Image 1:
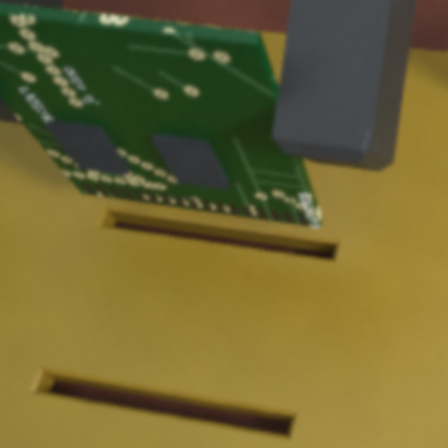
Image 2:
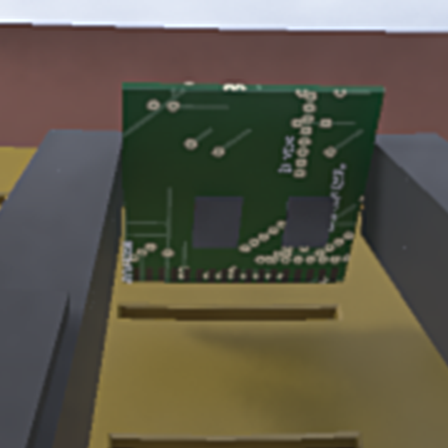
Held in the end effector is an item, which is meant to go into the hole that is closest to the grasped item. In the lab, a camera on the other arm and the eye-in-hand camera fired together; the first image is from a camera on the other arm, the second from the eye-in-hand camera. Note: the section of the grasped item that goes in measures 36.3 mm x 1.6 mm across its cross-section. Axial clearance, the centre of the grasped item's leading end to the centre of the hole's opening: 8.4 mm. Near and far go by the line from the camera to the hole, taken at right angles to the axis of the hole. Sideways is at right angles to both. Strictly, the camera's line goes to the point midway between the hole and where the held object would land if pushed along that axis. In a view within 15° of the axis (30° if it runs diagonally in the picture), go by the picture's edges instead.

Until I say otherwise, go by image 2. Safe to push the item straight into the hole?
Yes. It's lined up and straight, so slide it straight in.

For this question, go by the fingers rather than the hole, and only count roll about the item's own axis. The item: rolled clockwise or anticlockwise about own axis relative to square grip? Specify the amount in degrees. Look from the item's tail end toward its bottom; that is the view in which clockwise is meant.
0°
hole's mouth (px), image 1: (216, 233)
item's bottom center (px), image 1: (200, 206)
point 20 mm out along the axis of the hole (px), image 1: (175, 164)
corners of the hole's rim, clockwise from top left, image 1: (106, 208), (336, 242), (332, 258), (99, 224)
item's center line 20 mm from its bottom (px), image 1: (153, 128)
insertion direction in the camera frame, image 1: [0.05, 0.45, 0.89]
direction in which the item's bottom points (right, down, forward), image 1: [0.05, 0.45, 0.89]
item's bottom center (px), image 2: (234, 281)
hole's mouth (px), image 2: (230, 312)
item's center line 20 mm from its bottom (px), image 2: (244, 194)
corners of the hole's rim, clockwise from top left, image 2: (121, 304), (337, 305), (339, 317), (120, 316)
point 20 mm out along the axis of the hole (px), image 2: (239, 233)
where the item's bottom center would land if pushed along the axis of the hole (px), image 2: (230, 312)
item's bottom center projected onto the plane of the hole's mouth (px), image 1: (216, 233)

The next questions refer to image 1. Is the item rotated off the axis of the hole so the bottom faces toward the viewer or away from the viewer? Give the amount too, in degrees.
0°

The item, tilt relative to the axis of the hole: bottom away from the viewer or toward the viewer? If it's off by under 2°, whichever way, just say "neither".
neither
